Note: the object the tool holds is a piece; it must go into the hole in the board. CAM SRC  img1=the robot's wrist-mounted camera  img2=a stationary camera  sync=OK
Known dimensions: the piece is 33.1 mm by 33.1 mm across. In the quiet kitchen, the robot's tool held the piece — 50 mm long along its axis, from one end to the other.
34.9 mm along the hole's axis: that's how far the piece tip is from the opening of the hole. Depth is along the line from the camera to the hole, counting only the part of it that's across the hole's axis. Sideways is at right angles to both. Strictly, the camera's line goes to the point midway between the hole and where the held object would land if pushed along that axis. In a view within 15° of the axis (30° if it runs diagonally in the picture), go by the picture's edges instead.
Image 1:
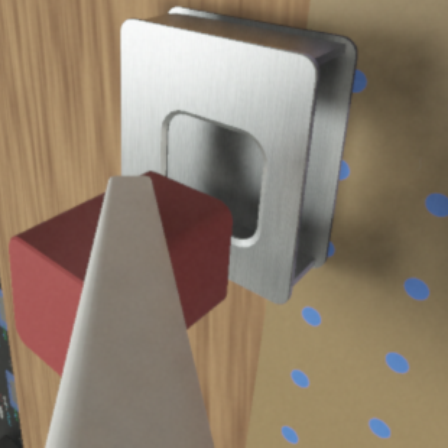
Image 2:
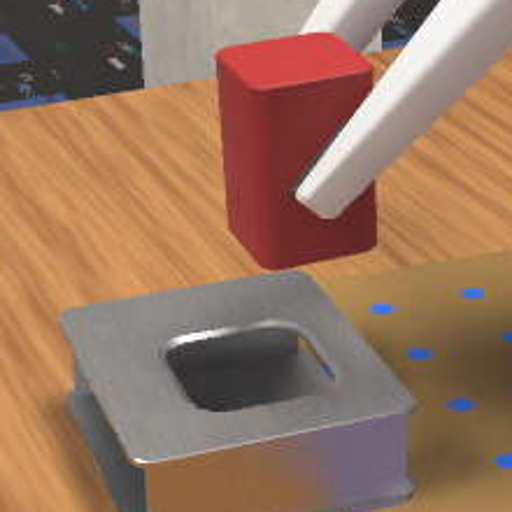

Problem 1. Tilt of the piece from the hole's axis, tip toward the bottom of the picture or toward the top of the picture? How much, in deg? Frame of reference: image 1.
down, 1 degree
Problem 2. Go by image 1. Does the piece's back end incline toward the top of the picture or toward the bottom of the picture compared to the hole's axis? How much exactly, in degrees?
up, 1 degree
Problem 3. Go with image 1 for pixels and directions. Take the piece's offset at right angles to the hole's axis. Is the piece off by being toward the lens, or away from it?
Toward the lens, 12.0 mm.
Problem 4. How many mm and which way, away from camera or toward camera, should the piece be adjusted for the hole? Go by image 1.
12.0 mm away from the camera.
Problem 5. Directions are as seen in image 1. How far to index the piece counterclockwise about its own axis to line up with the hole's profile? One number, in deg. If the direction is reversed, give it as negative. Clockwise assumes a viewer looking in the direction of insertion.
0
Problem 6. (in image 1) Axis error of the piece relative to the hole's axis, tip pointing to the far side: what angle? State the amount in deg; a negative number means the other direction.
-1
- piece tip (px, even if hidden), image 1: (184, 233)
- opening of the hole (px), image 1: (208, 177)
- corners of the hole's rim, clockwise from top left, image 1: (165, 109), (264, 142), (253, 249), (163, 206)
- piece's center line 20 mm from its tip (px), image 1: (137, 263)
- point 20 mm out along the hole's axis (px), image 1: (173, 198)
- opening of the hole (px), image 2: (249, 363)
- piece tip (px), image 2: (301, 237)
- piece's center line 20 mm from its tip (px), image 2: (298, 167)
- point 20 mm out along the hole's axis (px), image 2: (247, 299)
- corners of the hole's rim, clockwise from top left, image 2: (157, 343), (293, 318), (345, 385), (200, 413)
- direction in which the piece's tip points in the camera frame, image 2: [0.05, 0.86, 0.52]
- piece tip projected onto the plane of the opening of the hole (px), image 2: (302, 351)
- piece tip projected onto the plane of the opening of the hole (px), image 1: (248, 190)
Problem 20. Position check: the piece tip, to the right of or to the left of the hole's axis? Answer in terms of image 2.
right
